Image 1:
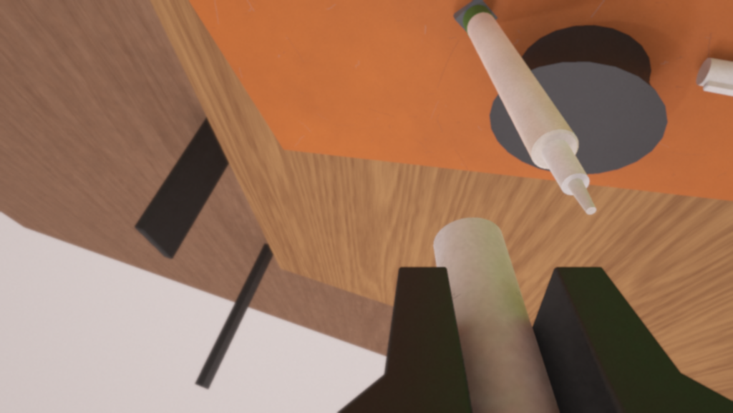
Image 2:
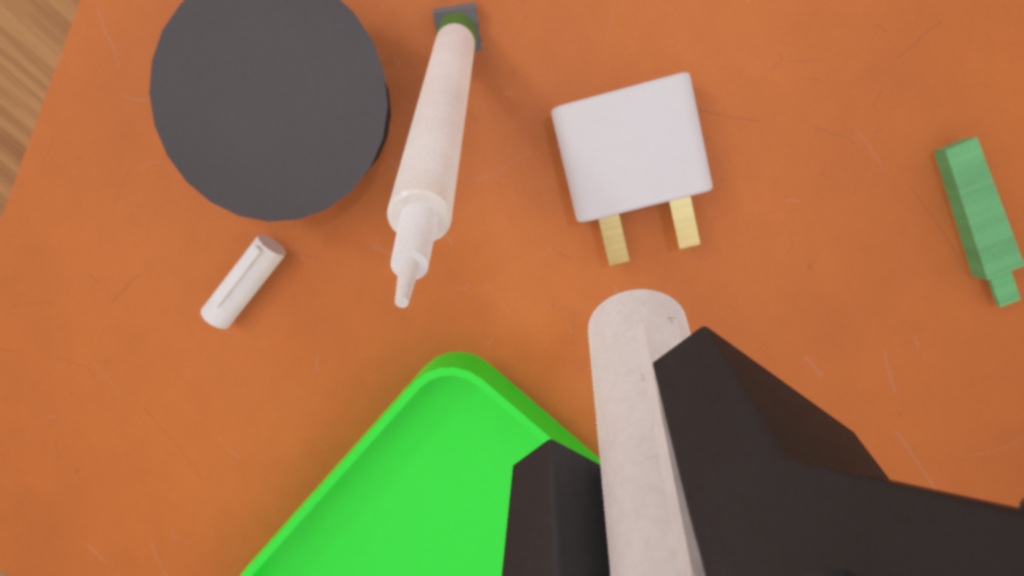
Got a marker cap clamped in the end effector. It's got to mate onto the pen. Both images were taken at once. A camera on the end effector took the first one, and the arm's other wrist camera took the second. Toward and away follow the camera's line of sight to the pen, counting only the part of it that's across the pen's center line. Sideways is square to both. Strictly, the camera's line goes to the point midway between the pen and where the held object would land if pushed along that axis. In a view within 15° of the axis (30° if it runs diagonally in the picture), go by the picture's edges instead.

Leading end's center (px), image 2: (636,325)

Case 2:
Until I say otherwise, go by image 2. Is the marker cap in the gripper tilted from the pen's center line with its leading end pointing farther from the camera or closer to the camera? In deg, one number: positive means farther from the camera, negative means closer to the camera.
1
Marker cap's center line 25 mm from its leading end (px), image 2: (675,540)

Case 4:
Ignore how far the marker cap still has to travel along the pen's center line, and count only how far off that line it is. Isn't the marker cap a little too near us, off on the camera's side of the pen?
Yes

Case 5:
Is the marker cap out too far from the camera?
No
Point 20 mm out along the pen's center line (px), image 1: (634,283)

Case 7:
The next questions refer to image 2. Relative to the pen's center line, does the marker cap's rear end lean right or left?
Left
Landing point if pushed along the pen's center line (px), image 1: (446,158)
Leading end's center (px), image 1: (467,241)
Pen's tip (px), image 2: (401,302)
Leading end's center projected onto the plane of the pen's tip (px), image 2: (610,211)
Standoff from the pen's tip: 23 mm
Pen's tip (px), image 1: (591,210)
